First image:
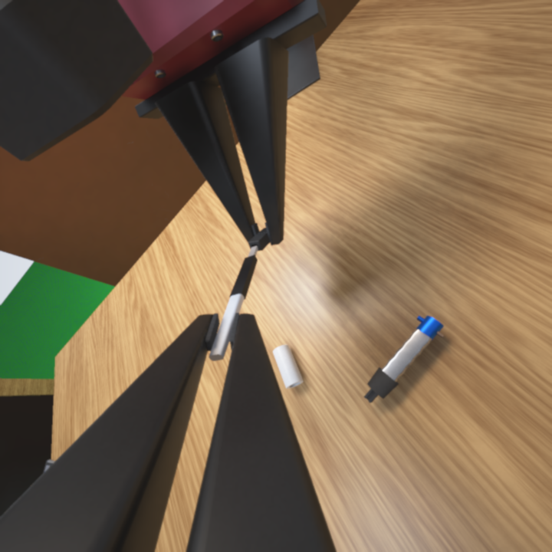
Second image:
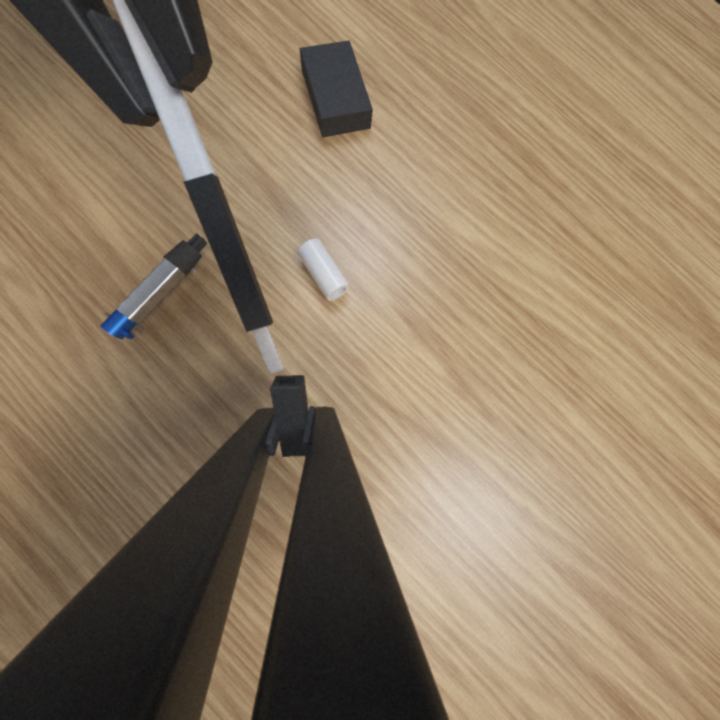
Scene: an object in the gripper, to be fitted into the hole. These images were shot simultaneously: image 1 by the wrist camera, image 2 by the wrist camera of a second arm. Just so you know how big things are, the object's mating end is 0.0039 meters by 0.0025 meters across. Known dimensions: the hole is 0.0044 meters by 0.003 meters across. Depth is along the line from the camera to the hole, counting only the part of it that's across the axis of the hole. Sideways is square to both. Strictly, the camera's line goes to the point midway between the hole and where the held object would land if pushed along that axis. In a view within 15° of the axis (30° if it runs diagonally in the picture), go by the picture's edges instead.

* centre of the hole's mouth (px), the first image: (254,246)
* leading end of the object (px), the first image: (255,248)
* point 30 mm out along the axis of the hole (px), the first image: (228,271)
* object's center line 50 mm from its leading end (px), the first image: (234,306)
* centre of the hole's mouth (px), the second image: (287,380)
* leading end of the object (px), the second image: (277,370)
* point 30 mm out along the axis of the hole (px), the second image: (269,263)
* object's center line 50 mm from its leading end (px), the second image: (189,149)
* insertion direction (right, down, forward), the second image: [0.01, 0.88, 0.48]
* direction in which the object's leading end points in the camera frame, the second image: [0.26, 0.90, 0.36]
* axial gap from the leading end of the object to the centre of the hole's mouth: 3.3 mm
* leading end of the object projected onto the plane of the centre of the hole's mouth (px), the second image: (279,381)
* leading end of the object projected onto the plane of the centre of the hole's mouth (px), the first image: (257,245)
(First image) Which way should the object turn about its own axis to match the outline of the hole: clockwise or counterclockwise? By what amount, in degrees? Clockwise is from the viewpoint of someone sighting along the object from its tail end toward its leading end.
Unclear from this view: somewhere between 22° clockwise and 8° counterclockwise. A closer look or another angle would help.
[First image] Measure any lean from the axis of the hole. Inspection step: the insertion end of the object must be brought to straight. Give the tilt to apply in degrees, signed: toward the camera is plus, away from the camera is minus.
9°
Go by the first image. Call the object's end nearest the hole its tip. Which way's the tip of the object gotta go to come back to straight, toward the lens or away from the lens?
Toward
